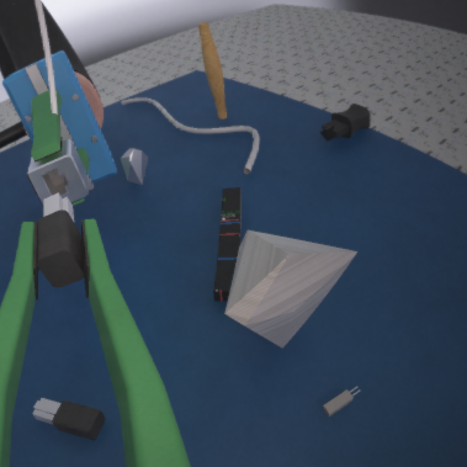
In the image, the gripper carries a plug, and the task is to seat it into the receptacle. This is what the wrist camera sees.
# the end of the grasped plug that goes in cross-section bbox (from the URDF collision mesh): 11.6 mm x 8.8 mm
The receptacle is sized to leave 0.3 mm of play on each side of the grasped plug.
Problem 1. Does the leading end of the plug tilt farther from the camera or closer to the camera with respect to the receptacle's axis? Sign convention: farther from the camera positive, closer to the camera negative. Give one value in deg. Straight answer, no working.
-9.3
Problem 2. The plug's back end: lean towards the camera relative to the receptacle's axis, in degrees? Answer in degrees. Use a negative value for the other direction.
-9.3
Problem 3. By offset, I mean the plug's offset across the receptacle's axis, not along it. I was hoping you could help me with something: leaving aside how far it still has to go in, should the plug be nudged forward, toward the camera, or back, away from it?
back
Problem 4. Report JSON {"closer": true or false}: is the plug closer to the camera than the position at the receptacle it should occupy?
{"closer": true}
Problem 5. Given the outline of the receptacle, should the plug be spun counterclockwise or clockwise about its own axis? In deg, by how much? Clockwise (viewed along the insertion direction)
2.6° clockwise
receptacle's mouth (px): (54, 183)
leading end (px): (57, 206)
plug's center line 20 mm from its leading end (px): (59, 236)
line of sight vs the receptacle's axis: 21.1°
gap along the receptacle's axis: 28 mm
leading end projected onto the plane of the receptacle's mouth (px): (59, 182)
